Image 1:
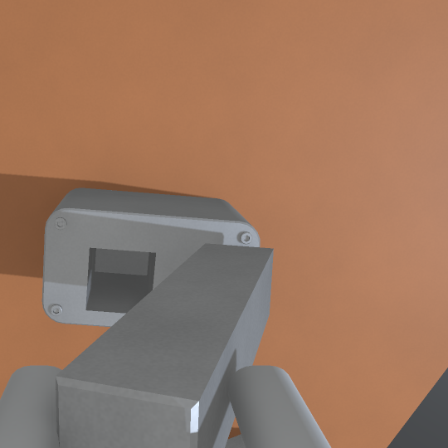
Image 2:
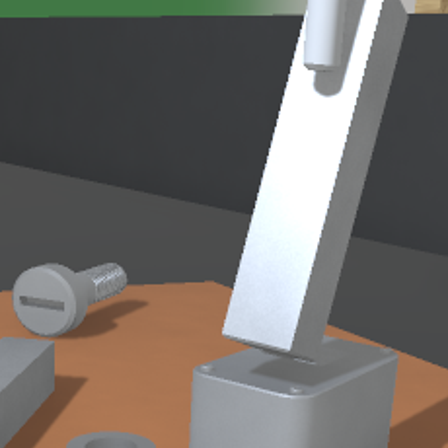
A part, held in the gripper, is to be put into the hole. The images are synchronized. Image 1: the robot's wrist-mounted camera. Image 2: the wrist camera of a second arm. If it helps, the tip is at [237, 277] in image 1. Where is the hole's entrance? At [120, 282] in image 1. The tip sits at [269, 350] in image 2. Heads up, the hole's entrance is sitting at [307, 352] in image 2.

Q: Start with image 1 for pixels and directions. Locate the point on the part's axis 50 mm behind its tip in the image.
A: [206, 327]
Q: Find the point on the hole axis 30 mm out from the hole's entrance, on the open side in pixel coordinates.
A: [118, 312]
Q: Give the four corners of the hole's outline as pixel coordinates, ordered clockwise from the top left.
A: [89, 247], [156, 252], [150, 315], [85, 310]
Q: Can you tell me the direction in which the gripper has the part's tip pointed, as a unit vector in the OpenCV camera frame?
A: [0.34, -0.20, 0.92]
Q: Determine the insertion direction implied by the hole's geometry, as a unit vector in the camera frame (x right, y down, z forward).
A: [0.00, -0.25, 0.97]
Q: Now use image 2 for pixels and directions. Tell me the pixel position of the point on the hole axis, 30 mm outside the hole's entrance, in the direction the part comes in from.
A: [315, 265]
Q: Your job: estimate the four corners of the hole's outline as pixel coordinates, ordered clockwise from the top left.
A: [260, 352], [294, 340], [352, 353], [321, 366]
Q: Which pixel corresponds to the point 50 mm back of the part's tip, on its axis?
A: [312, 188]
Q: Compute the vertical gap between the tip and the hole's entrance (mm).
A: 9.7 mm
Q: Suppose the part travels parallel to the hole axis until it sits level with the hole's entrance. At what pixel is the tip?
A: [267, 381]
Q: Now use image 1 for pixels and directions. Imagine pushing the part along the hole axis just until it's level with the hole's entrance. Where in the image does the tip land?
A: [232, 269]
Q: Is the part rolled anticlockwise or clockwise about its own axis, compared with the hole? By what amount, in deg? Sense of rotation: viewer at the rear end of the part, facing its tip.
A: anticlockwise, 5°
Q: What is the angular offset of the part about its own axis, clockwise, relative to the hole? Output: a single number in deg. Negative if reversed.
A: -5
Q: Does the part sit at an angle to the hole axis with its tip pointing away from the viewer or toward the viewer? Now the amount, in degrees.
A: away, 8°
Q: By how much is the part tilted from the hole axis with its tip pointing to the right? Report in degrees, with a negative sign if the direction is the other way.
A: 18
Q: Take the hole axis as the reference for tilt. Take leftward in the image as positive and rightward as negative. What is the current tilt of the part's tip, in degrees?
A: -18°
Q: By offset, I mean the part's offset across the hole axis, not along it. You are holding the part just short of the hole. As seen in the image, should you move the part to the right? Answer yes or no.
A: No
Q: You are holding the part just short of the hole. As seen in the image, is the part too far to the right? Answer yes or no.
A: Yes
